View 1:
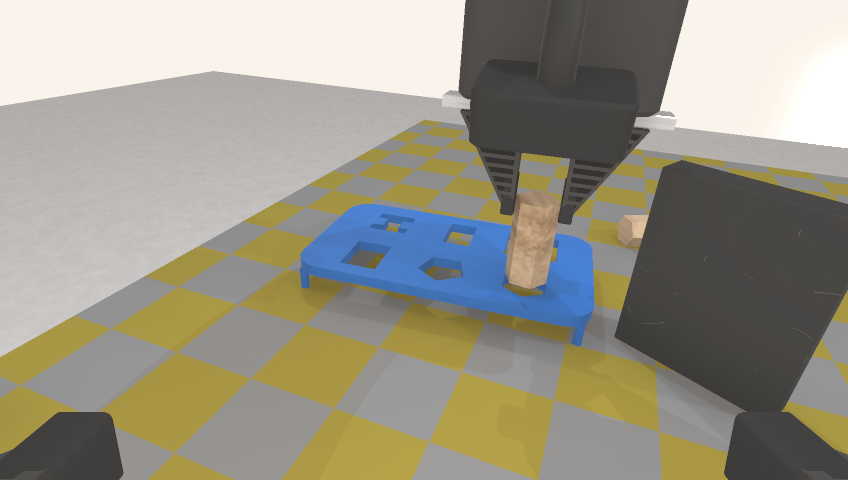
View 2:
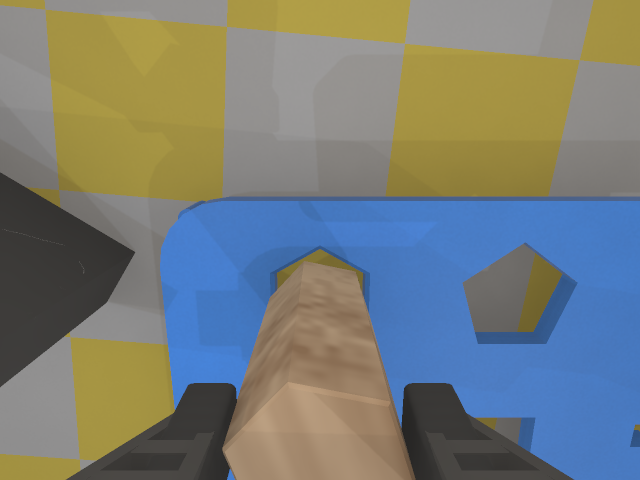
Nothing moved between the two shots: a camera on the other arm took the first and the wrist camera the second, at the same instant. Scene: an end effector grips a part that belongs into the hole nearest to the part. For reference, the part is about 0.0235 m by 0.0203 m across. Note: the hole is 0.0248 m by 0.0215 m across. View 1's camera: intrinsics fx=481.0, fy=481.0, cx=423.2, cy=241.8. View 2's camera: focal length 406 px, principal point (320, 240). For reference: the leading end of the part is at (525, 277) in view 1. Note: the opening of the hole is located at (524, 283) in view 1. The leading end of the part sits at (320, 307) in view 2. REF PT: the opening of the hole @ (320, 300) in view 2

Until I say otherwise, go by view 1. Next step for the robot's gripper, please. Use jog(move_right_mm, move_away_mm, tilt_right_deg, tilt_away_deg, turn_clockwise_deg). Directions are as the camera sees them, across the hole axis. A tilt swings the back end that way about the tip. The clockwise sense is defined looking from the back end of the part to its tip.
jog(0.1, -0.1, 0, 1, 18)
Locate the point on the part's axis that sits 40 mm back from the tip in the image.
(536, 212)
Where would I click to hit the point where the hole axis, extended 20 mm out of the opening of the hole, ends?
(529, 252)
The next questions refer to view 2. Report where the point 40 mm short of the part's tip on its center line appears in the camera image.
(320, 426)
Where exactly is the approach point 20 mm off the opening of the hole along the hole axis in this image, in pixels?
(319, 341)
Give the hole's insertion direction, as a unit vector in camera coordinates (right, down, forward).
[0.00, -0.25, 0.97]
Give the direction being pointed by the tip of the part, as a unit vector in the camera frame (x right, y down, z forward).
[0.00, -0.24, 0.97]
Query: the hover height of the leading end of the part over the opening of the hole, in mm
3.8 mm
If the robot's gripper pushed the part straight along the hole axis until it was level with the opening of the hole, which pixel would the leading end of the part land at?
(320, 300)
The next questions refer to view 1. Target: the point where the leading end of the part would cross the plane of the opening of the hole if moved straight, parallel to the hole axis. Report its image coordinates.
(524, 283)
